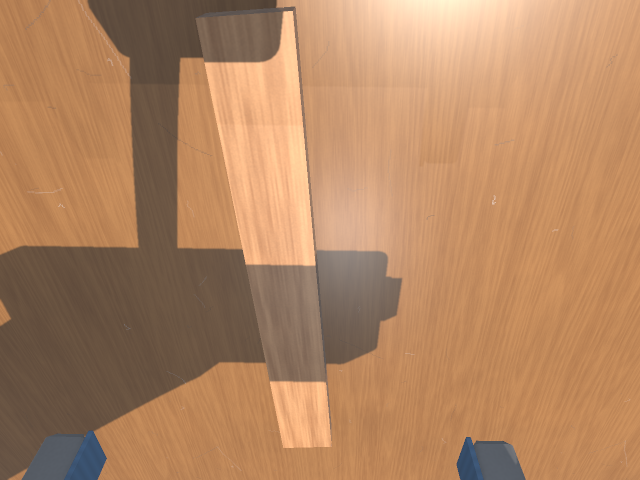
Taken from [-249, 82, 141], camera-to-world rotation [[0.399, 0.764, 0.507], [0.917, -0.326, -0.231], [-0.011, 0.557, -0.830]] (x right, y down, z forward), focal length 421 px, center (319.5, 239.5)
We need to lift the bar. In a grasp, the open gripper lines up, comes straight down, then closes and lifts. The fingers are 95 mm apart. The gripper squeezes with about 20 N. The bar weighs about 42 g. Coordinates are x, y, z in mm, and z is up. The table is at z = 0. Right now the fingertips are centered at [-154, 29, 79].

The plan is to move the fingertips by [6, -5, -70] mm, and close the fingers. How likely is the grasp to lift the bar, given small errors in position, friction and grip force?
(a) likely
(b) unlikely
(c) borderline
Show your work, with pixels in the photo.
Open fingertips: [177, 291] and [408, 294]
Their height above the table: 9 mm
Way in: clear.
The fingers overlap it by 4 mm from their tips.
Width at the pads: 26 mm
Once gripped, the pads press on it head-on.
Weight: about 42 g
Center of mass: [287, 294], 3 mm horizontally from the middle of where it's gripped
The pads can hold that.
Answer: a

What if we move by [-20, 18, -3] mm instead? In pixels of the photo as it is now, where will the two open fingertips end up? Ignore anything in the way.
[109, 371] and [512, 378]

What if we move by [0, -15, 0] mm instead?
[57, 455] and [406, 461]

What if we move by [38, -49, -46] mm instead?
[115, 411] and [338, 415]

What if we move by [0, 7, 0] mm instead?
[121, 438] and [486, 444]

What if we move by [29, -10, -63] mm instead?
[191, 344] and [413, 347]

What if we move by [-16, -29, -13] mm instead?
[4, 394] and [336, 400]

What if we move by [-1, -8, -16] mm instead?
[99, 397] and [417, 403]
